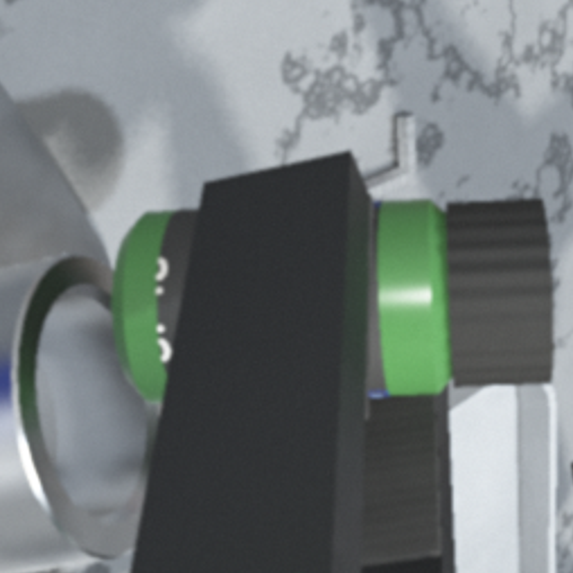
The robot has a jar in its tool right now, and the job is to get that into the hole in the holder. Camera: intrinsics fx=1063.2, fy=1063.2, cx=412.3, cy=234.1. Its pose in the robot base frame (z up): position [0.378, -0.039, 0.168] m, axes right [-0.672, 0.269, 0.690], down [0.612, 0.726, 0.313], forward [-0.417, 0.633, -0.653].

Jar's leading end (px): (138, 307)
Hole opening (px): (103, 401)
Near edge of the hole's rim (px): (45, 417)
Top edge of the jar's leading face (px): (136, 227)
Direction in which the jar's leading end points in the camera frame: [-1.00, 0.04, 0.05]
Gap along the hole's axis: 5.2 mm
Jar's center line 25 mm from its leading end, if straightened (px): (323, 270)
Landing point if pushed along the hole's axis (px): (101, 314)

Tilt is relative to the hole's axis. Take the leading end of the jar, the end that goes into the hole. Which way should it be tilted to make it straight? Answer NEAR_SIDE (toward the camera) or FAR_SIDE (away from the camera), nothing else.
FAR_SIDE

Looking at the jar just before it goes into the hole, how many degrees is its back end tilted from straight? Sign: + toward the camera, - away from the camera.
-8.1°

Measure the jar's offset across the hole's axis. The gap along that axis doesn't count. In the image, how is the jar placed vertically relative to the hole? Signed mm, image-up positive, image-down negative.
+10.9 mm

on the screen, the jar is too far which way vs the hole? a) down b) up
b

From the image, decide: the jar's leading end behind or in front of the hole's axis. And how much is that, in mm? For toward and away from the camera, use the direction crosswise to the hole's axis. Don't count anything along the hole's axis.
3.3 mm behind

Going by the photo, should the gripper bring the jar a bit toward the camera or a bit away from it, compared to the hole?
A bit toward the camera, 3.3 mm.

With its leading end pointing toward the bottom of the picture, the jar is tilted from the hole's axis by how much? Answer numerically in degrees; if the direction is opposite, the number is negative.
-8.6

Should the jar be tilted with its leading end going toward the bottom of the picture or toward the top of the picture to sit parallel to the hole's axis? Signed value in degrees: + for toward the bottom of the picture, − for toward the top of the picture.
8.6

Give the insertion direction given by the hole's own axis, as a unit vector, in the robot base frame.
[0.69, 0.00, -0.72]

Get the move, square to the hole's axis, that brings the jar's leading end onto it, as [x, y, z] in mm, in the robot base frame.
[7.1, 5.6, 6.8]

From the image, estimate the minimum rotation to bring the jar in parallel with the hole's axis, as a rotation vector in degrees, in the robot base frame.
[9, 0, 8]
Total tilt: 11.8°
